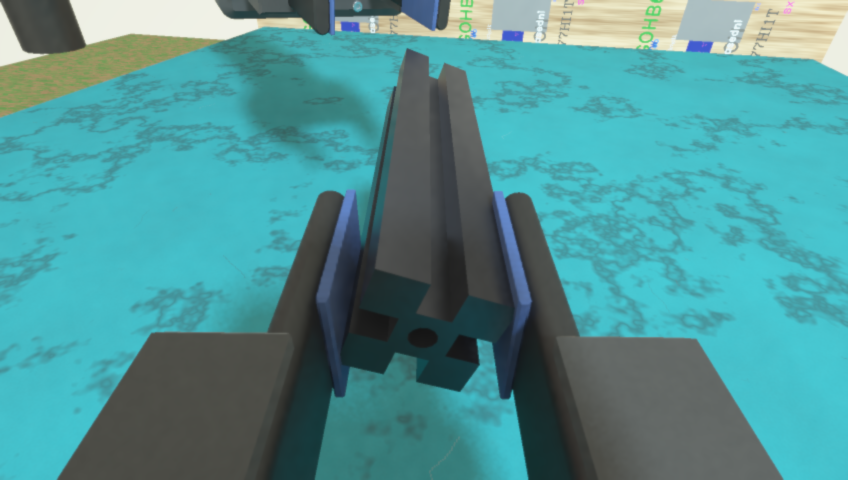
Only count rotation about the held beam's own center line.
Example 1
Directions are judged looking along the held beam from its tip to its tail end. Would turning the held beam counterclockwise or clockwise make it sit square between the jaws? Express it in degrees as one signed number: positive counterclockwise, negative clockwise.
-20
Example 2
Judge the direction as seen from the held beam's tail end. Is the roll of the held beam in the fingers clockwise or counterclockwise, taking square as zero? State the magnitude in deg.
20° clockwise
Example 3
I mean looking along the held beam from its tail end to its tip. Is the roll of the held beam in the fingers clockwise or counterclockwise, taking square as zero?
Clockwise
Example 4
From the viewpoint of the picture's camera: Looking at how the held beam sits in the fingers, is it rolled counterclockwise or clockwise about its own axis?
Clockwise
